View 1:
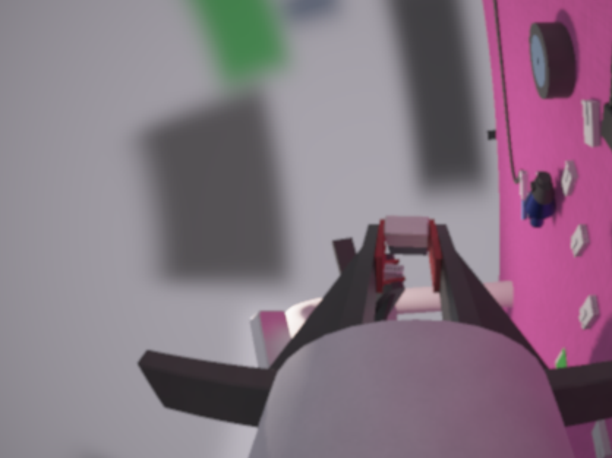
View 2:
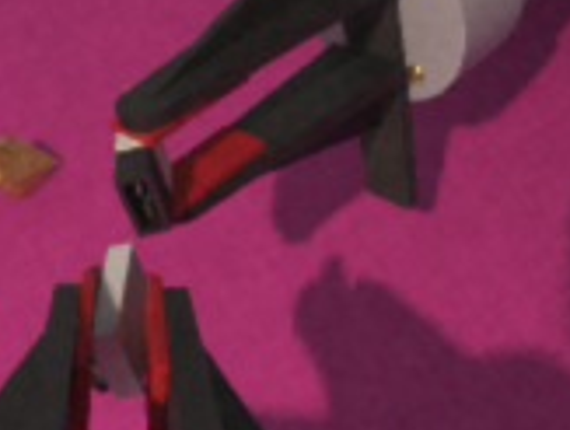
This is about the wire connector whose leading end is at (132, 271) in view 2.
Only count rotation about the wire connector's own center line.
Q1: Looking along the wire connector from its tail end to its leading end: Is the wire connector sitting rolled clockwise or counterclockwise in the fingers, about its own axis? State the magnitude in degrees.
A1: 21° counterclockwise

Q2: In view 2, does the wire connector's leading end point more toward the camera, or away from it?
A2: Away
